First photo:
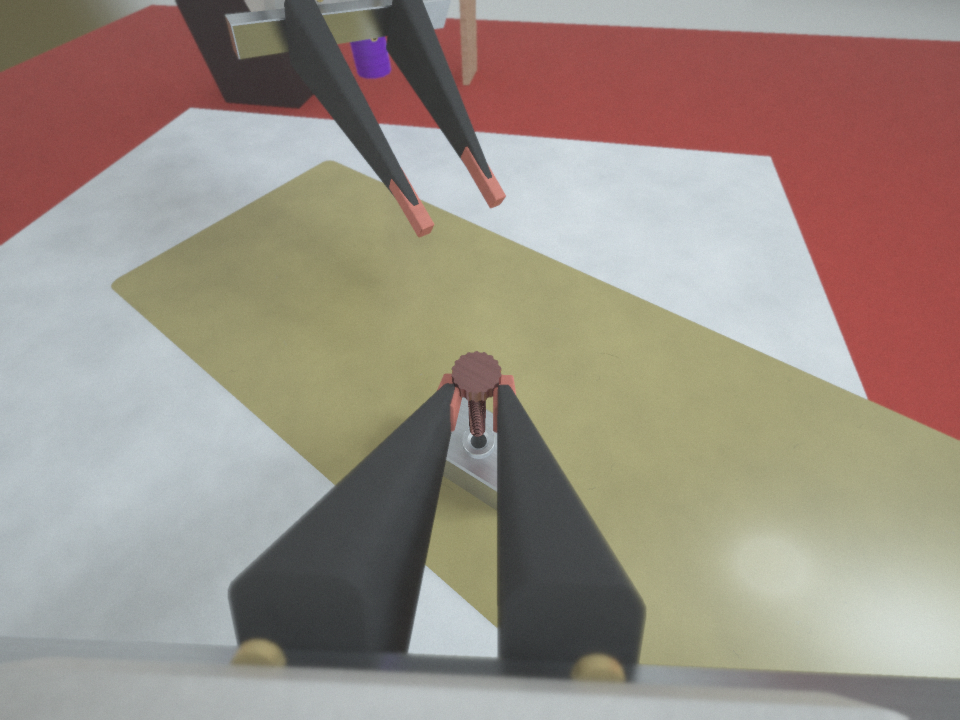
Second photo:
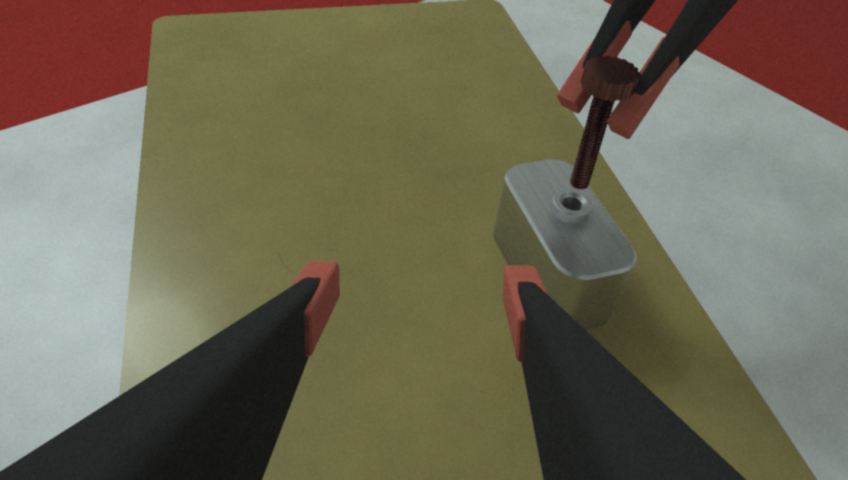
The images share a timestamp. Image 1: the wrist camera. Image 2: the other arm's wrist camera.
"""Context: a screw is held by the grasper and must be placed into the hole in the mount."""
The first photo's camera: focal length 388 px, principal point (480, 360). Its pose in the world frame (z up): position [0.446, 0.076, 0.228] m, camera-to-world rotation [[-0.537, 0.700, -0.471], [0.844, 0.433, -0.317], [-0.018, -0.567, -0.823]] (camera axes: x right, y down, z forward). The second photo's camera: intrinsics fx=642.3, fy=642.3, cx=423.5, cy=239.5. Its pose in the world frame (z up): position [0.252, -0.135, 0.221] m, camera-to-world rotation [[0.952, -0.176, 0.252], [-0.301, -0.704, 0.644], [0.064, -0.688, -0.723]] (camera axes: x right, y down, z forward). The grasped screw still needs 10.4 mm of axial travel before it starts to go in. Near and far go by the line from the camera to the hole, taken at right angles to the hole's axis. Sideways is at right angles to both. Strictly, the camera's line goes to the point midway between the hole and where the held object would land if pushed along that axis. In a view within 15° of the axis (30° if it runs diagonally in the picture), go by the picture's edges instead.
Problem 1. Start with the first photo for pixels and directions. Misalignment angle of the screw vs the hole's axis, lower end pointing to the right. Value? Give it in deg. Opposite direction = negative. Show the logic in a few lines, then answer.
Lower end at (477, 429)
50 mm back along its center line: (476, 374)
If it were straight, that would be at (474, 374)
The difference has a component of 2.1 px to the right
At about 2.6 px/mm, that's 2.1 / 2.6 = 0.8 mm
Its top leans asin(0.8 / 50) = 1° that way, so its lower end points to the left
=> -1

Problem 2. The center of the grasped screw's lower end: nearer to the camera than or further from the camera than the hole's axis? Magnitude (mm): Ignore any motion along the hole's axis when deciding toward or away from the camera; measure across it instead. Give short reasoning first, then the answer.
The first photo: lower end at (477, 429), hole at (478, 439)
The second photo: lower end at (579, 183), hole at (573, 201)
Let g be the gap along the axis, d the offset away from the first photo's camera, and s the offset to the right in the first photo
s ≈ -0.4 mm
In the first photo it looks 4.8 mm out along the axis: 0.39 g + 0.92 d = 4.8
In the second photo it looks 7.4 mm out along the axis: 0.76 g - 0.62 d + 0.18 s = 7.4
Solving: g = 10.5 mm, d = 0.8 mm
=> further, 0.8 mm
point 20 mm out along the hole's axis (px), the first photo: (477, 422)
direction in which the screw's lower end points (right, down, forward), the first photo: [0.00, 0.57, 0.82]
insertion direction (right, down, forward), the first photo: [0.02, 0.57, 0.82]
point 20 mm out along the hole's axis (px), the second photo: (584, 164)
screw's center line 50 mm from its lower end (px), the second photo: (610, 75)
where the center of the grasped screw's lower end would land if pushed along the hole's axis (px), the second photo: (573, 202)
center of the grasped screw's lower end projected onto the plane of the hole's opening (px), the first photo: (477, 438)
